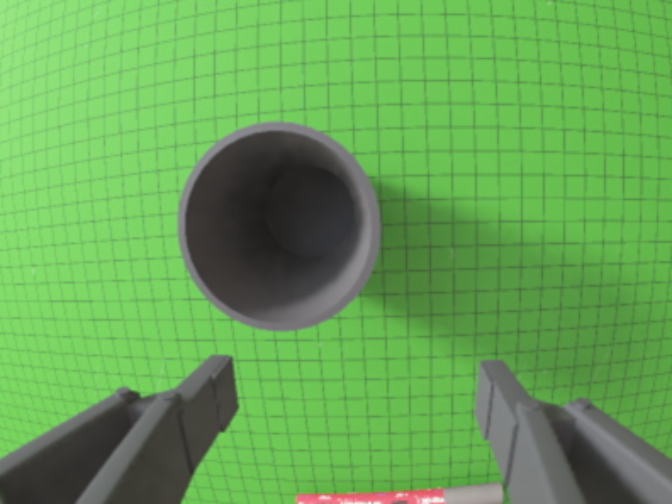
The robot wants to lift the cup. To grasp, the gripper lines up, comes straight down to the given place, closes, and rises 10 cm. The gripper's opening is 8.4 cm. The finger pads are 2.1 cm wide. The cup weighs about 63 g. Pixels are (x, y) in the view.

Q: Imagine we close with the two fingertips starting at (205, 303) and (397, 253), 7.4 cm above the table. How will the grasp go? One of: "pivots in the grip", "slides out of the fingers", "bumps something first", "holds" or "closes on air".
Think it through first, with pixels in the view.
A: Way in: clear.
The fingers overlap it by 0.8 cm from their tips.
Width at the pads: 7.6 cm
Once gripped, the pads press on it about 20° from head-on.
Weight: about 63 g
Center of mass: (296, 218), 2.4 cm horizontally from the middle of where it's gripped
The pads can hold that.
Answer: holds
